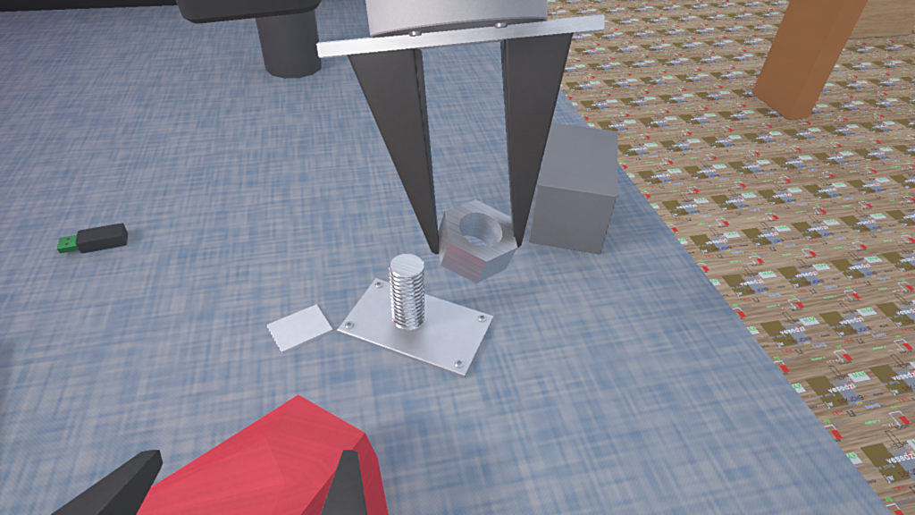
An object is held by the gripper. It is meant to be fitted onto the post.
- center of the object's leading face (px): (471, 252)
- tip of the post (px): (406, 264)
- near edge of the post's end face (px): (405, 276)
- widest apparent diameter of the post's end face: 33 px
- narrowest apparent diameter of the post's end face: 22 px
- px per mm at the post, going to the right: 1.8
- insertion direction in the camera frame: [-0.03, 0.73, 0.68]
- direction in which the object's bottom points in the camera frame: [-0.24, 0.60, 0.76]
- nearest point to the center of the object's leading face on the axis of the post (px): (404, 215)
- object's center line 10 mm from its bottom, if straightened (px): (472, 236)
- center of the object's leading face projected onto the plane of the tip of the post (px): (467, 301)
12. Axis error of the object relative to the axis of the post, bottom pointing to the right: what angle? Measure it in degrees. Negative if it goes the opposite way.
-12
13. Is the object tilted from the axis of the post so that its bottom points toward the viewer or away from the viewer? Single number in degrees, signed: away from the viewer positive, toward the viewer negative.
9
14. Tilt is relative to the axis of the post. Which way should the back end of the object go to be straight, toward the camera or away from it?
Away from the camera, by 9°.
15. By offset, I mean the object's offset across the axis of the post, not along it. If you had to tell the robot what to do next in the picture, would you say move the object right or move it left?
I'd say move it left.
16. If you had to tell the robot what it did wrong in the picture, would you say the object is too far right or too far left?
I'd say it's too far right.
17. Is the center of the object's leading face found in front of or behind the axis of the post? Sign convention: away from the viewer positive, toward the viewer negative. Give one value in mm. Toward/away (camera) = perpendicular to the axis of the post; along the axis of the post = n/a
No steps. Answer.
-28
